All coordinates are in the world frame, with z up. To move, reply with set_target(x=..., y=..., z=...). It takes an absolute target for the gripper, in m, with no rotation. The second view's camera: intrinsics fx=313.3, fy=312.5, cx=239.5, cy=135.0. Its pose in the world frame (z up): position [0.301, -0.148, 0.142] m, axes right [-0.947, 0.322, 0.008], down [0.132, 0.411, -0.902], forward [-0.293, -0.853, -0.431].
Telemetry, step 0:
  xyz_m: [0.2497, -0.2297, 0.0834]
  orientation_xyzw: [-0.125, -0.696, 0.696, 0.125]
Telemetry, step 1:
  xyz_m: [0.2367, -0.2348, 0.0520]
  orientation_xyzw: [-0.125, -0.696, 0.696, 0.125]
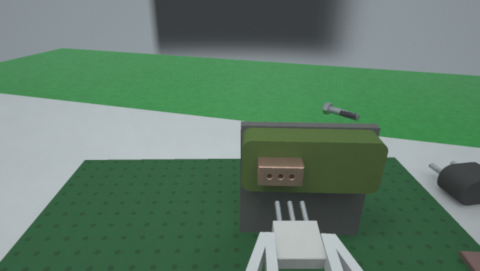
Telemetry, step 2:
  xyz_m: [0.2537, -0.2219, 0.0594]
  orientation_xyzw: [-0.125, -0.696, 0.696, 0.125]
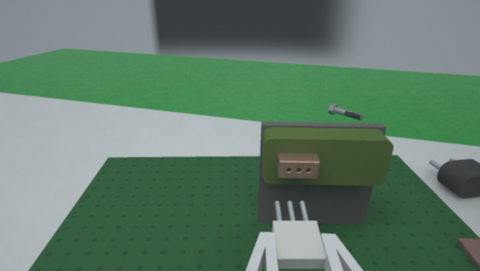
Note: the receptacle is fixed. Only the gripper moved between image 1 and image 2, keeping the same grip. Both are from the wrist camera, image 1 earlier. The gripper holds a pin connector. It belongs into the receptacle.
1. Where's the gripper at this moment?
[0.2537, -0.2219, 0.0594]
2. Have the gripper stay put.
set_target(x=0.2537, y=-0.2219, z=0.0594)
